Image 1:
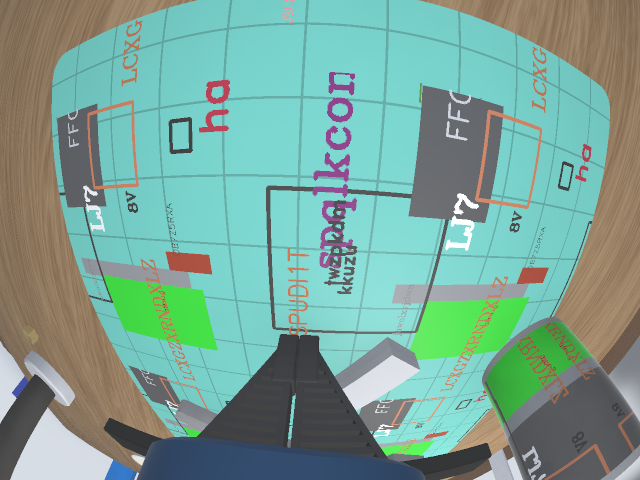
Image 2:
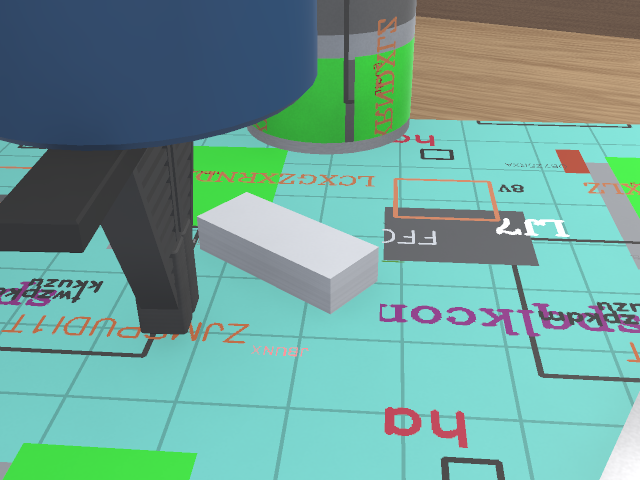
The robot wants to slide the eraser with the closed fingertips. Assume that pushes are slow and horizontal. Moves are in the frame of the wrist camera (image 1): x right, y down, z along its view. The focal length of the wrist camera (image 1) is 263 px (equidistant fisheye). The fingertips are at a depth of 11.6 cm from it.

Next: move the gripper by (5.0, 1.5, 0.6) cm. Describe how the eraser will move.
It slides, and turns clockwise by about 40° (seen from above).
